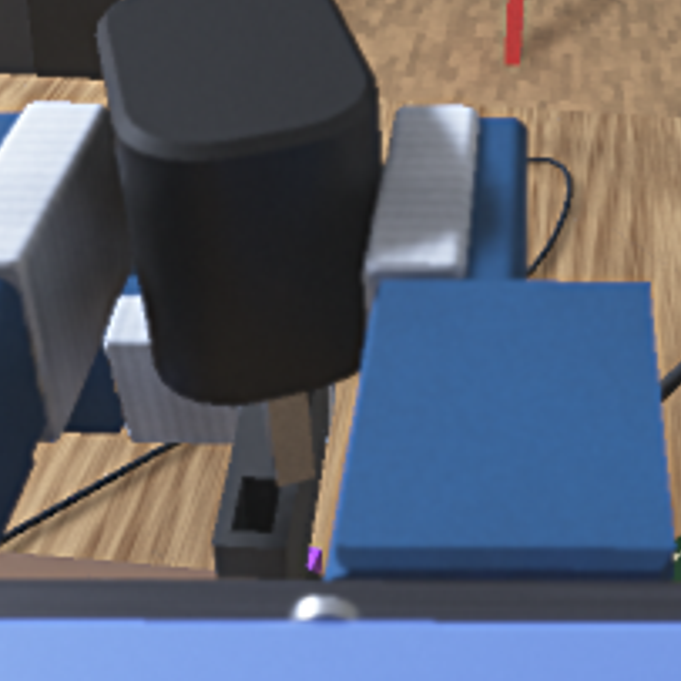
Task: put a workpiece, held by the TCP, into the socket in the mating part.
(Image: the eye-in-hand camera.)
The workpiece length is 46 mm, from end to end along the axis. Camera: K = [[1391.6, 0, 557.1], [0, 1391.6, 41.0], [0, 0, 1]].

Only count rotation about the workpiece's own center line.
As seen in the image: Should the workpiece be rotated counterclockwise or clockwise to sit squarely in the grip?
clockwise
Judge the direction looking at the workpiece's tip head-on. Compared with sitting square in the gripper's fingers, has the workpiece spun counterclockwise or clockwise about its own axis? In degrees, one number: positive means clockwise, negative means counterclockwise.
21
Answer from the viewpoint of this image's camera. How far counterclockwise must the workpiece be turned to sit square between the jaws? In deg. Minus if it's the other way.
-21
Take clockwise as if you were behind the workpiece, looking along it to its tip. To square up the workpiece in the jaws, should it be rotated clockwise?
yes
